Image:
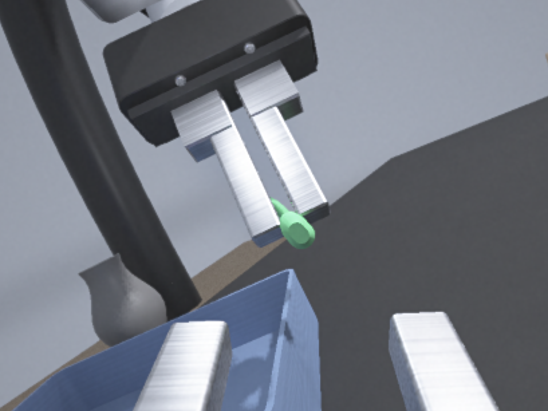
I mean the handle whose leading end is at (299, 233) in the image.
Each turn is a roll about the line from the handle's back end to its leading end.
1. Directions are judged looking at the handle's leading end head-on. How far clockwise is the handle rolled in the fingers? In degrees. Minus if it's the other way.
-16.6
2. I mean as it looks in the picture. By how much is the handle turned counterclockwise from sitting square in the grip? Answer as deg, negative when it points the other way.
+16.6
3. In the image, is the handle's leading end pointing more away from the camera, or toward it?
toward
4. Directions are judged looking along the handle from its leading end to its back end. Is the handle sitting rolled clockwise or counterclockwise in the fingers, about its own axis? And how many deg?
counterclockwise, 16.6 degrees
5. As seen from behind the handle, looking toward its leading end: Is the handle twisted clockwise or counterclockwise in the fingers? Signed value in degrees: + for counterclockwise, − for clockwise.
-16.6
